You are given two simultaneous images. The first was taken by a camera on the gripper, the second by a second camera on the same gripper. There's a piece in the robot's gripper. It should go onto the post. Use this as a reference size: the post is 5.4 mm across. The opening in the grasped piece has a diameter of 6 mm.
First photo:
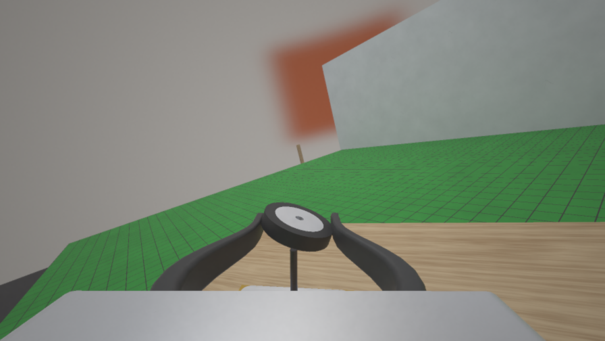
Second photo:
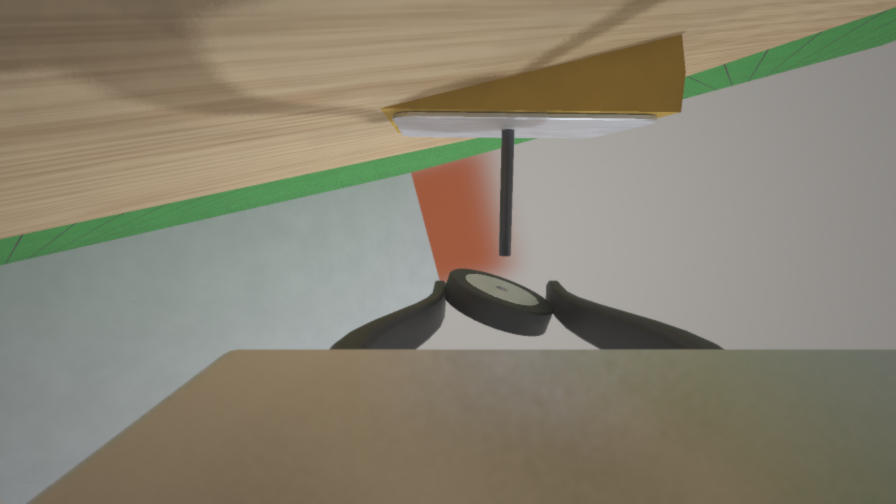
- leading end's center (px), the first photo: (295, 231)
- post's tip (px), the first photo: (293, 249)
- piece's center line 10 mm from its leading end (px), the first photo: (299, 218)
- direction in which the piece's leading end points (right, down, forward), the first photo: [-0.31, 0.93, 0.19]
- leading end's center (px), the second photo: (501, 288)
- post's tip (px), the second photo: (504, 255)
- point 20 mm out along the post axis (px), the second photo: (503, 298)
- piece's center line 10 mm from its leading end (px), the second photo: (494, 308)
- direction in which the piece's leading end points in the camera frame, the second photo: [0.31, -0.93, -0.18]
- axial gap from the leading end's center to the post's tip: 14.8 mm
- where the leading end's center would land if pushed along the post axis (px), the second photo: (502, 256)
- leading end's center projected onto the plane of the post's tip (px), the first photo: (295, 251)

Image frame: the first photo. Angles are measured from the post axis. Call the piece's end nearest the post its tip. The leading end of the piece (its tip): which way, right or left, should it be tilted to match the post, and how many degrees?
Right, 18°

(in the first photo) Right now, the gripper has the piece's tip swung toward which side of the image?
Left

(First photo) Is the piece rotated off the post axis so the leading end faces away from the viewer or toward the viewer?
away

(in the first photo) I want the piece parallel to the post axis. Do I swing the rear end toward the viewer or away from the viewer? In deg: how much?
2 degrees away

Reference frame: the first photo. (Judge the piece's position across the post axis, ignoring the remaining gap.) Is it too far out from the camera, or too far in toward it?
Too far in toward the camera, 2.3 mm.

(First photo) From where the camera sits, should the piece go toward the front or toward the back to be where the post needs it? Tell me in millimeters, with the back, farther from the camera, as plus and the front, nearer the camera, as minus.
+2.3 mm

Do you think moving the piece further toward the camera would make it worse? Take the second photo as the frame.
Yes
